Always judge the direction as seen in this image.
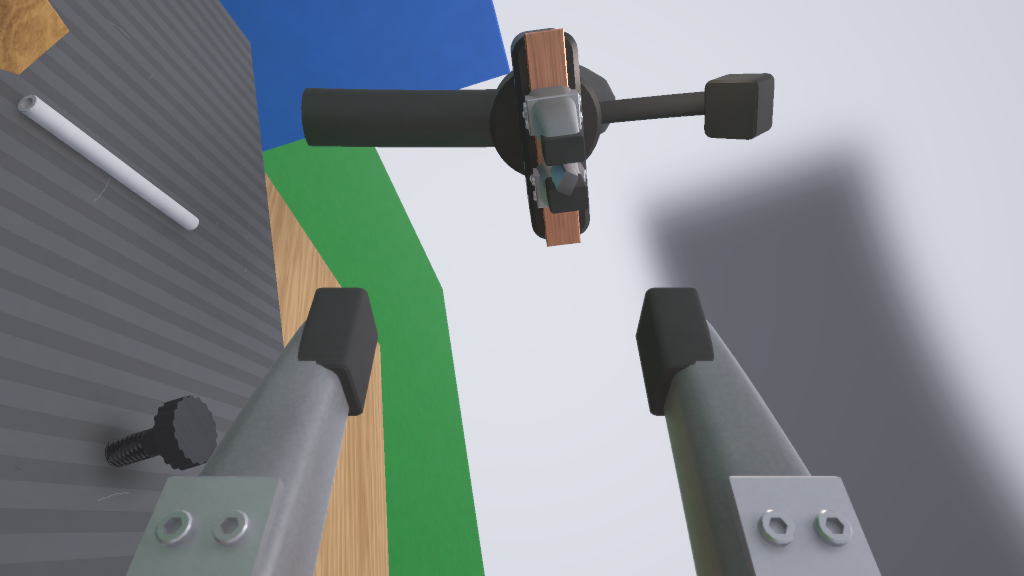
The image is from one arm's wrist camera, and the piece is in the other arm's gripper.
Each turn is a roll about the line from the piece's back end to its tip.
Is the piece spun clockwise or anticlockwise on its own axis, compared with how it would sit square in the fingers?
clockwise
